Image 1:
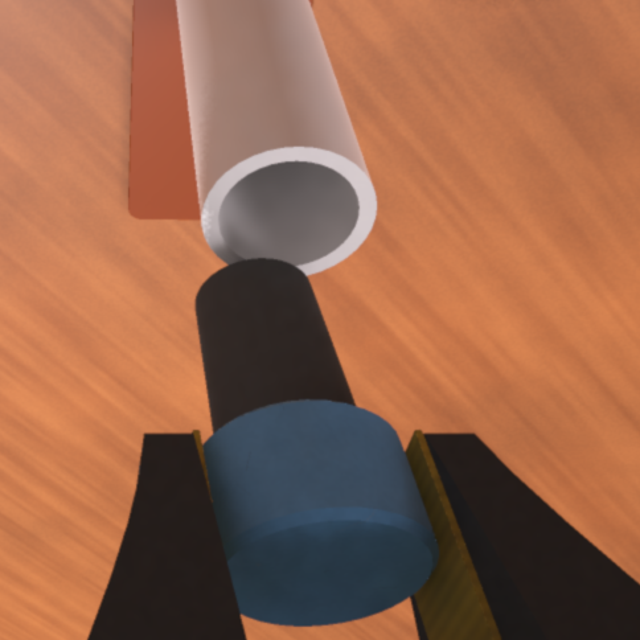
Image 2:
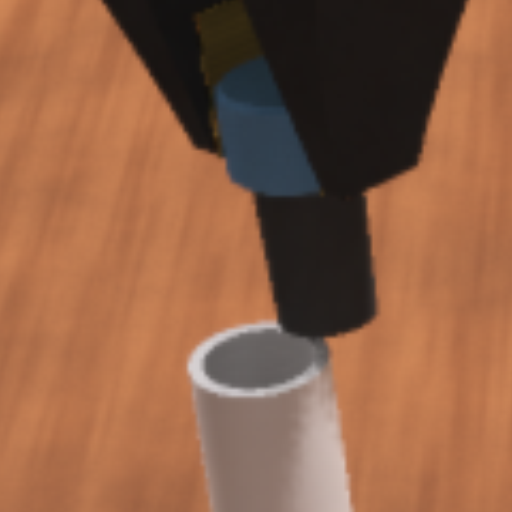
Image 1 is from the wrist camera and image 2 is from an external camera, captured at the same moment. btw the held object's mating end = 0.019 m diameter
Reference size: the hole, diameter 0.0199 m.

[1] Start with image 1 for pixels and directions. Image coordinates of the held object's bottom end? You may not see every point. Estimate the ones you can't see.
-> [253, 299]
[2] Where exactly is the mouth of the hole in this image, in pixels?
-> [287, 216]
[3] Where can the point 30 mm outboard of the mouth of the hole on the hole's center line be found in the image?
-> [323, 373]
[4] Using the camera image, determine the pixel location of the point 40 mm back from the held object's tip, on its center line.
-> [314, 542]
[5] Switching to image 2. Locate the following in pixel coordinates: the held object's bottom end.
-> [327, 315]
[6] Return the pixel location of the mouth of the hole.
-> [259, 359]
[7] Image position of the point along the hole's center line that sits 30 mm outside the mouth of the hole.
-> [237, 206]
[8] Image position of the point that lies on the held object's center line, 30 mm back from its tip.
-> [303, 156]
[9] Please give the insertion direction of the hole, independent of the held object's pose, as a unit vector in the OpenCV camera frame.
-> [0.08, 0.82, 0.57]
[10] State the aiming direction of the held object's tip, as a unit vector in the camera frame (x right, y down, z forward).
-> [0.11, 0.86, 0.50]
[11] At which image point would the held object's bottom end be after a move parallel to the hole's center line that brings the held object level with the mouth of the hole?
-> [330, 333]
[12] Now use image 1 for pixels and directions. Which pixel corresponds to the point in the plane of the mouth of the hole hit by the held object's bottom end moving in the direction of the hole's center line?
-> [250, 282]
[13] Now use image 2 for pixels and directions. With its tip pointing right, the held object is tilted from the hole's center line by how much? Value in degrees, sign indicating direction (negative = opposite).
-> 1
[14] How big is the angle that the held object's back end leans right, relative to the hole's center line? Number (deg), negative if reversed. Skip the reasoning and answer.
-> -1
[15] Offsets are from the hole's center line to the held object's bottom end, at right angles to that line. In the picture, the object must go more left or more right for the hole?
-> More left
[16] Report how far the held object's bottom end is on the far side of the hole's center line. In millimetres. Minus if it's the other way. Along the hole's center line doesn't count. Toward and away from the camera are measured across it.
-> 5.4
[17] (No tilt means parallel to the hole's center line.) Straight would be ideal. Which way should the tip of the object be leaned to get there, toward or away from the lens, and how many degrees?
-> Away from the lens, 5°
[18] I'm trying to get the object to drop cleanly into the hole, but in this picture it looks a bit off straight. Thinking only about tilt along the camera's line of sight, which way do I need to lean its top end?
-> Toward the camera
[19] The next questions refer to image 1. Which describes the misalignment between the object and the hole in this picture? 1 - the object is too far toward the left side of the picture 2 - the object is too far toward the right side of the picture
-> 1
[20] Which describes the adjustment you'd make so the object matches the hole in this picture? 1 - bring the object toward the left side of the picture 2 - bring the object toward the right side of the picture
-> 2
